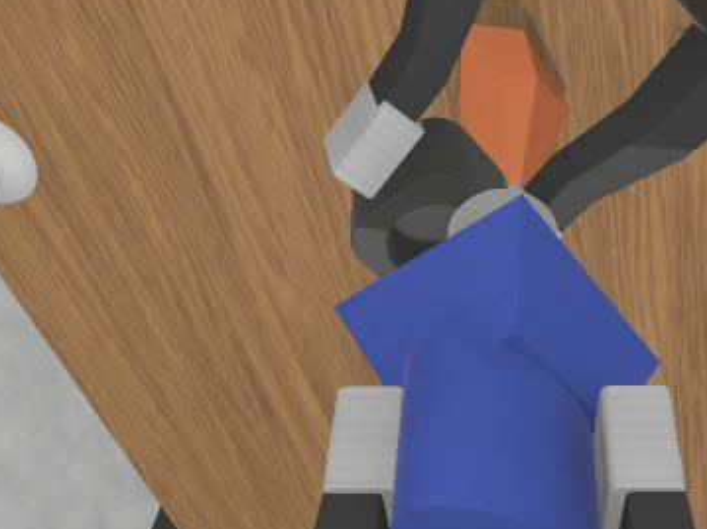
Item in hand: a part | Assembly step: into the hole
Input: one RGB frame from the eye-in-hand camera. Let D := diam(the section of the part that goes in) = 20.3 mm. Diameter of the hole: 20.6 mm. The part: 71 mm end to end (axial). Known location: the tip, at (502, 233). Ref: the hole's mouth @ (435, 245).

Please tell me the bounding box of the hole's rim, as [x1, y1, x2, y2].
[386, 205, 483, 281]

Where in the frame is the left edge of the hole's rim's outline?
(386, 250)

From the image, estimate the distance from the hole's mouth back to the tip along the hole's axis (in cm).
1.7 cm

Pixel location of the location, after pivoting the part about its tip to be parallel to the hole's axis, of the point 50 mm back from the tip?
(535, 452)

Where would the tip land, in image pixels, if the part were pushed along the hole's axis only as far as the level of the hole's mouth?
(494, 175)

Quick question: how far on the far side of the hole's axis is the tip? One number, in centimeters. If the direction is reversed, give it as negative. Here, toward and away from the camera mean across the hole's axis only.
-1.6

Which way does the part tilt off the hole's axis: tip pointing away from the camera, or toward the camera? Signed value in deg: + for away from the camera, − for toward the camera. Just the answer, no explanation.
2

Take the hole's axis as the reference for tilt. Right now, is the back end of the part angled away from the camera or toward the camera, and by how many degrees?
Toward the camera, 2 degrees

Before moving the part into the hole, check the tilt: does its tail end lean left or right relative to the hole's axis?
Left

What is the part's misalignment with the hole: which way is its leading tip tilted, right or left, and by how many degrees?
Right, 5 degrees
